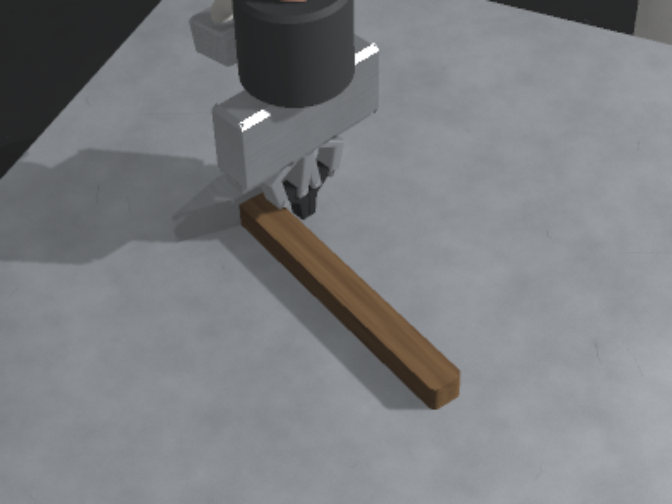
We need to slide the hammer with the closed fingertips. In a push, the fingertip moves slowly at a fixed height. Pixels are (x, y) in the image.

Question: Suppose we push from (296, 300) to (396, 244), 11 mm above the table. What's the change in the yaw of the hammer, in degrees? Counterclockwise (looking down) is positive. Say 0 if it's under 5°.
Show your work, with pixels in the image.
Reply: In the image, it goes mostly right.
The center of mass is at (258, 203).
The push's line passes below the center of mass.
Pushing right, below the center of mass, turns it counterclockwise.
Answer: 37
